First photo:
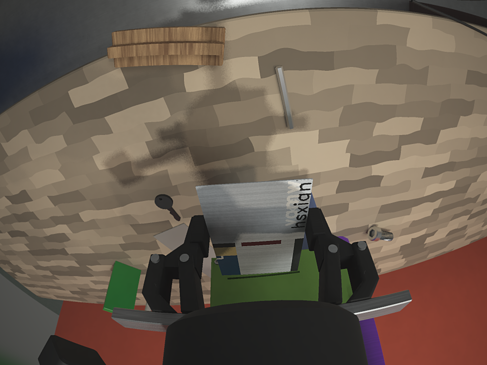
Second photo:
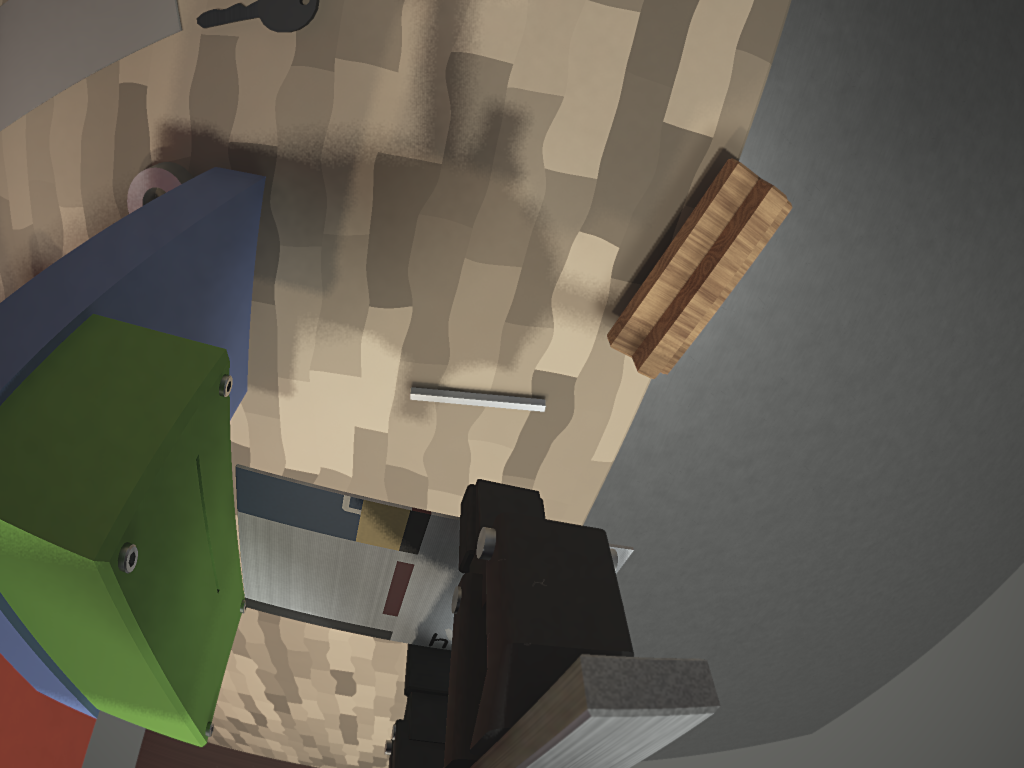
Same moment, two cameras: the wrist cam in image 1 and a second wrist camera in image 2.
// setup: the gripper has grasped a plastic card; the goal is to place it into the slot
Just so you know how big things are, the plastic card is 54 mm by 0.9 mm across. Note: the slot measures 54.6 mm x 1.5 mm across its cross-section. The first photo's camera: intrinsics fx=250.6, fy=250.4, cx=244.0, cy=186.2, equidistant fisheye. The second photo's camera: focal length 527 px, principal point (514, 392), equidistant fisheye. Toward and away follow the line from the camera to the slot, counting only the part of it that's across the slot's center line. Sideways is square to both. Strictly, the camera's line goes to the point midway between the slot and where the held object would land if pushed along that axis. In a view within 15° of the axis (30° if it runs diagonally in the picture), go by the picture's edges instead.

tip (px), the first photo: (259, 273)
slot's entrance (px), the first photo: (263, 275)
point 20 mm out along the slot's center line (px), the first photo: (263, 262)
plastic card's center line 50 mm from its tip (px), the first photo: (257, 231)
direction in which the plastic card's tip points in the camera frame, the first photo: [0.08, 0.74, 0.67]
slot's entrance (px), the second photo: (208, 535)
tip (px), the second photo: (240, 547)
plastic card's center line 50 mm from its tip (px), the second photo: (446, 594)
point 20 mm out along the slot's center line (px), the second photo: (284, 556)
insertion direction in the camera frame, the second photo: [-0.95, -0.24, -0.22]
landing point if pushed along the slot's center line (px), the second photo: (203, 536)
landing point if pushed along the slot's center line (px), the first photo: (260, 279)

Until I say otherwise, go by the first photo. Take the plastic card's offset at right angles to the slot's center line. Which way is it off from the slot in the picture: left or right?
Left

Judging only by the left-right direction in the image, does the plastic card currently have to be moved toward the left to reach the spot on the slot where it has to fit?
No

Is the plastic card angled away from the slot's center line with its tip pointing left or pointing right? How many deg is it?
0°

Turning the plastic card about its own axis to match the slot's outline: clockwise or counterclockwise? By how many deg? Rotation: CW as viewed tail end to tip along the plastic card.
counterclockwise, 2°

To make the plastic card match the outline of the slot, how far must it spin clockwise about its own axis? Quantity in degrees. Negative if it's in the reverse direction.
-2

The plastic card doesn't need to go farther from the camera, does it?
Yes, it does.

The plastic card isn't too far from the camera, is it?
No, it isn't.

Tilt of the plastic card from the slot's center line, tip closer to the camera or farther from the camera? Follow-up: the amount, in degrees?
0°
